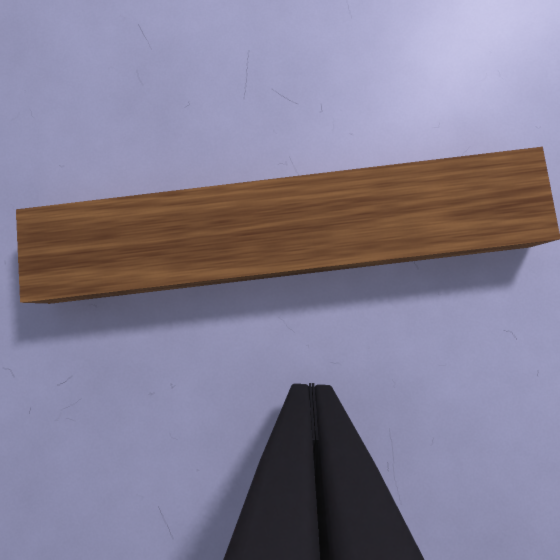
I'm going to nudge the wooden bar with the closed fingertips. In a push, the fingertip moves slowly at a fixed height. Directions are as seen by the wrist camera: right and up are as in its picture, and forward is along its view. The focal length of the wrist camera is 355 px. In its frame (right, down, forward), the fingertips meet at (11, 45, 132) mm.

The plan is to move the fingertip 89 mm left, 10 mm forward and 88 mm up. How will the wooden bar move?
It slides, and turns clockwise by about 25° (seen from above).
